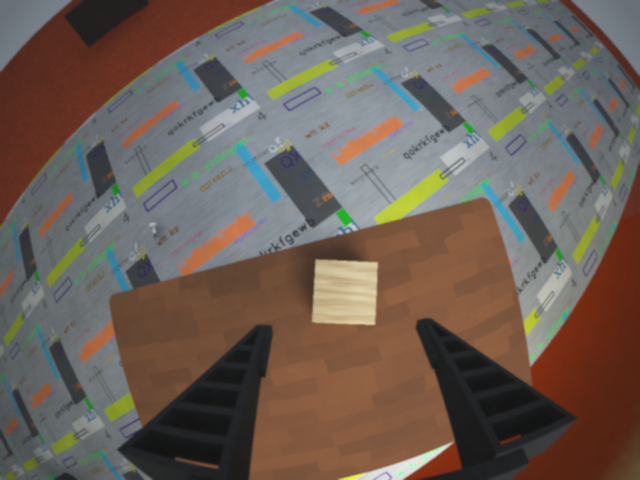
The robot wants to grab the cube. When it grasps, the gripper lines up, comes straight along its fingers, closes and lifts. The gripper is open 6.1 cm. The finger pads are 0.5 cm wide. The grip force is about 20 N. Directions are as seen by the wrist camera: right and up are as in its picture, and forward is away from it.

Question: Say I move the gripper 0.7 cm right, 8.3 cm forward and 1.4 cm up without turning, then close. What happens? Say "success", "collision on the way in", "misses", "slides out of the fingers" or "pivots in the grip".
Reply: misses

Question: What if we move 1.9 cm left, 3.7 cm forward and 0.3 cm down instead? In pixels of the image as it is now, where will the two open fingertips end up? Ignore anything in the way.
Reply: (249, 313) and (359, 311)

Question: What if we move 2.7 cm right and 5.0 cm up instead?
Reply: (337, 209) and (472, 209)
